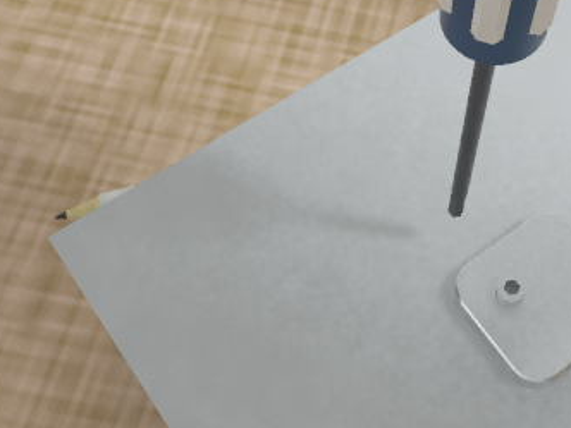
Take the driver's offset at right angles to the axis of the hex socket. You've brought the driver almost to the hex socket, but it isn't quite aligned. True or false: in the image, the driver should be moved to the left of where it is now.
False
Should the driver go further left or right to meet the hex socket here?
right
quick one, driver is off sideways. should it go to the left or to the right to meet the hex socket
to the right
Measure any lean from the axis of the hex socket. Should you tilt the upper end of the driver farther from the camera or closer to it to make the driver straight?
farther
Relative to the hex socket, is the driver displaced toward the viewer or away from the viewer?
Away from the viewer
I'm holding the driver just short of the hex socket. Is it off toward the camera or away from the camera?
It's off away from the camera.
